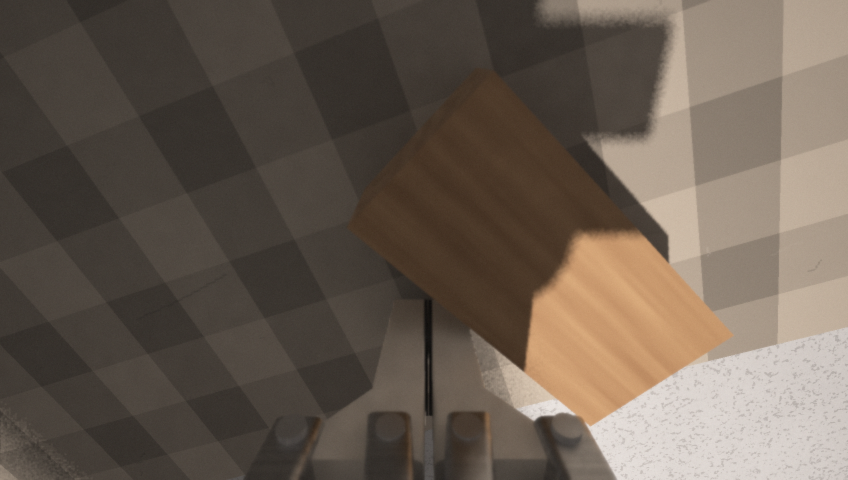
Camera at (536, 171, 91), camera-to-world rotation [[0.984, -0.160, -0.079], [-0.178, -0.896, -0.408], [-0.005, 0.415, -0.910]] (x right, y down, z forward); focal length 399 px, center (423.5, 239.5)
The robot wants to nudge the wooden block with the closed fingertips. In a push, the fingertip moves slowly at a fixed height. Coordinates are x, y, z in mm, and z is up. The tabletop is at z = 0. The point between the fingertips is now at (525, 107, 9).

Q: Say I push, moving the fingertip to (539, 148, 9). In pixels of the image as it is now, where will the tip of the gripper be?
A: (456, 172)

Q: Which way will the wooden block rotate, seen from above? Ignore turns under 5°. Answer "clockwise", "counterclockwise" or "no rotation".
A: clockwise

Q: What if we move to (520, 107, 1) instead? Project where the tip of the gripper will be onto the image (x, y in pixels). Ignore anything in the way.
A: (410, 322)
